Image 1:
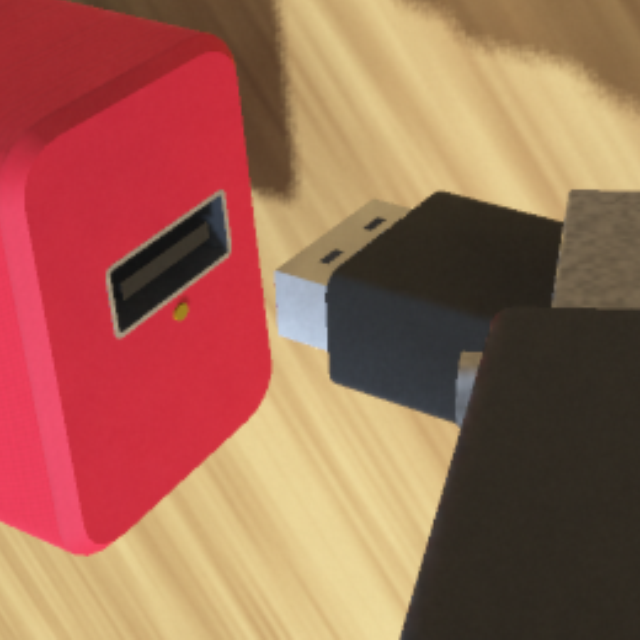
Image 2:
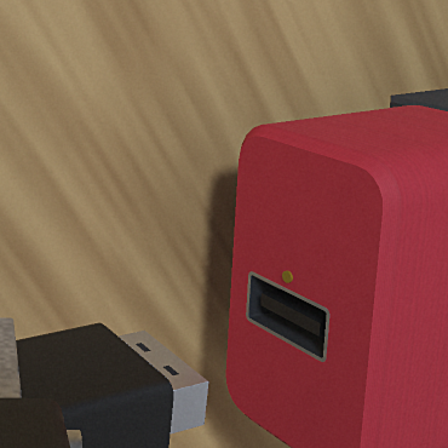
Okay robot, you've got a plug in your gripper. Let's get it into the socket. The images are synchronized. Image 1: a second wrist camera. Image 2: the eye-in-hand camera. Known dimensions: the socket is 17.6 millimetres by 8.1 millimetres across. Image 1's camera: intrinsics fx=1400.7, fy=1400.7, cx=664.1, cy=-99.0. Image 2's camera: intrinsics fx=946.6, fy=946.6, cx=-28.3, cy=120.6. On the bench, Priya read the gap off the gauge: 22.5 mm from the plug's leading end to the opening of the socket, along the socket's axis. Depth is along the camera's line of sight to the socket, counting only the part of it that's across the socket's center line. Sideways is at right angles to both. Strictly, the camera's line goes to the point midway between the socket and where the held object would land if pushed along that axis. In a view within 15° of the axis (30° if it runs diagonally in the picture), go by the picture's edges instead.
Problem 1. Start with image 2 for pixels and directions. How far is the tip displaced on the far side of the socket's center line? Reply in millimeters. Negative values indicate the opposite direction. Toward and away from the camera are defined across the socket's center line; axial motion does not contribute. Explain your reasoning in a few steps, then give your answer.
Image 2: tip at (174, 375), socket at (285, 314)
Image 1: tip at (326, 263), socket at (172, 261)
Let g be the gap along the axis, d the offset away from image 2's camera, and s the offset downward in image 2
s ≈ 5.0 mm
In image 2 it looks 19.4 mm out along the axis: 0.76 g + 0.65 d - 0.01 s = 19.4
In image 1 it looks -4.6 mm across the axis (down is positive): -0.97 d - 0.25 s = -4.6
Solving: g = 22.6 mm, d = 3.5 mm
Answer: 3.5

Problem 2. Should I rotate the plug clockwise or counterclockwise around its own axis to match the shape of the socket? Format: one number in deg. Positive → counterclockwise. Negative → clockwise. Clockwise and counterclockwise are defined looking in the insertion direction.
4
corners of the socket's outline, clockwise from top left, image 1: (109, 272), (220, 193), (228, 251), (119, 334)
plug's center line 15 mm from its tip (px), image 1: (444, 298)
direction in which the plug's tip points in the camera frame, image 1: [-0.91, -0.14, 0.39]
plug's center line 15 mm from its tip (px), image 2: (93, 395)
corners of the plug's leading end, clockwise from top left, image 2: (145, 329), (210, 381), (205, 425), (141, 370)
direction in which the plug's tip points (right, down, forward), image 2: [0.91, -0.09, 0.40]
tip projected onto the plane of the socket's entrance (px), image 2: (282, 347)
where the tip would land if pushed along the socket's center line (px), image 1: (166, 215)

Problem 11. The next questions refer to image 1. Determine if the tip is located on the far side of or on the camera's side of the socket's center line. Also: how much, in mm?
3.9 mm to the camera's side

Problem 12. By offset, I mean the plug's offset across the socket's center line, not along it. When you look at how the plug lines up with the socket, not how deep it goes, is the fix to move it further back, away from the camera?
Yes
